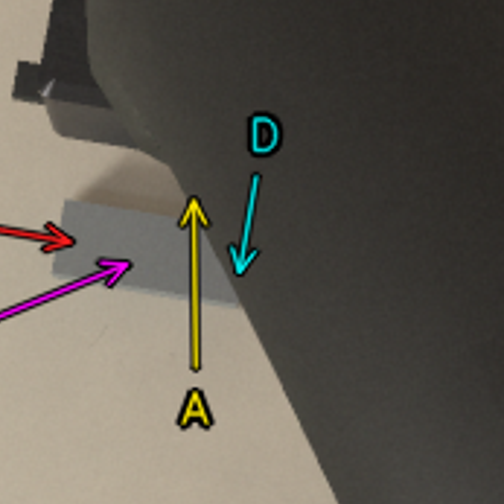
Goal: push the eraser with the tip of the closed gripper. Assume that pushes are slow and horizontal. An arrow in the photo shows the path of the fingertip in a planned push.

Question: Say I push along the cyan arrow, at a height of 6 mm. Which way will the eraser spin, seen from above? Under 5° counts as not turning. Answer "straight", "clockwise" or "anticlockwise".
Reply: clockwise

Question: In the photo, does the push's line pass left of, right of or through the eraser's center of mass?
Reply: Right of it

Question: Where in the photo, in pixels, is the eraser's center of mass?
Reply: [151, 254]

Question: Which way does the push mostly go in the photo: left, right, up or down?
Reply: down

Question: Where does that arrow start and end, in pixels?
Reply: From [256, 175] to [239, 272]
